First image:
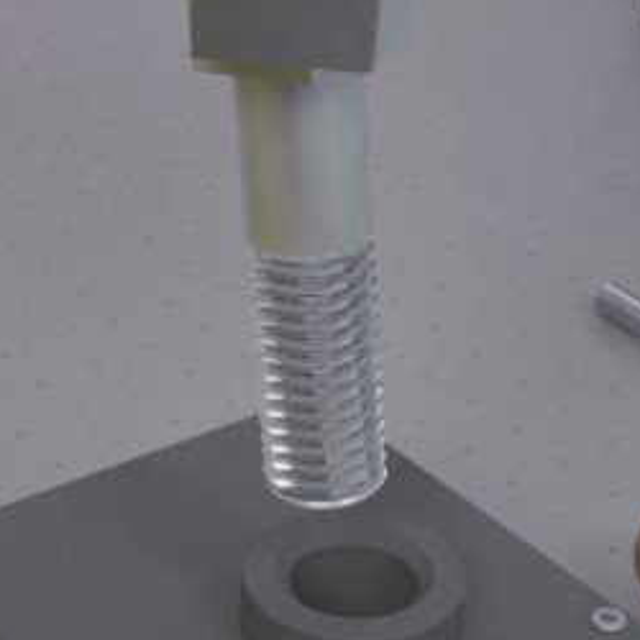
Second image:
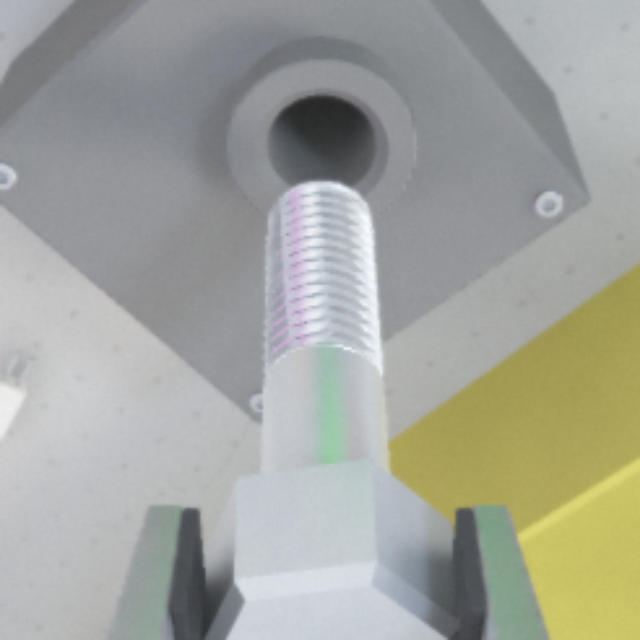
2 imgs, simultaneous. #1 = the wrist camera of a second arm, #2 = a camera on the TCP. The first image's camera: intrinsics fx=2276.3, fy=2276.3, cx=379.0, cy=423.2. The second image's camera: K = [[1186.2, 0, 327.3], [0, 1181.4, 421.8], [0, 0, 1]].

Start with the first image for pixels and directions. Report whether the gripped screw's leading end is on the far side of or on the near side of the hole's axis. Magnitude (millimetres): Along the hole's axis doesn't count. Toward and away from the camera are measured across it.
0 mm
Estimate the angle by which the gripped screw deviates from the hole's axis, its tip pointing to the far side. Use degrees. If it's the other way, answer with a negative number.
+0.8
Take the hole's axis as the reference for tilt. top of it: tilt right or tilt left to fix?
right
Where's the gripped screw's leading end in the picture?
(325, 478)
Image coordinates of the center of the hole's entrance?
(354, 570)
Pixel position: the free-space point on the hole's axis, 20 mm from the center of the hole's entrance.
(362, 442)
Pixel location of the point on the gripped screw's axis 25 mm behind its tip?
(314, 310)
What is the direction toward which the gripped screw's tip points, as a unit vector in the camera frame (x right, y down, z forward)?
[0.04, 0.84, 0.54]
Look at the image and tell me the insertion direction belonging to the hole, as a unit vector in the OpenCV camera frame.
[-0.06, 0.85, 0.53]
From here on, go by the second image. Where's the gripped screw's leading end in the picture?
(320, 222)
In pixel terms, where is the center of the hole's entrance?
(321, 151)
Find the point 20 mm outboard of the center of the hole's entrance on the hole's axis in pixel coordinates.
(321, 215)
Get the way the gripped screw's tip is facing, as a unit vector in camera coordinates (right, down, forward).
[-0.02, -0.71, 0.70]
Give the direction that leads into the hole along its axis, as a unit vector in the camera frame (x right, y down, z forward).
[0.00, -0.64, 0.77]
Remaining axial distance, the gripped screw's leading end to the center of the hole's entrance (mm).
14 mm
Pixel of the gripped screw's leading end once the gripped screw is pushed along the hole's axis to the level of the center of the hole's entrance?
(320, 177)
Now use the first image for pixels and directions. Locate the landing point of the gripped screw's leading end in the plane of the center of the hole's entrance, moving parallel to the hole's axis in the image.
(320, 567)
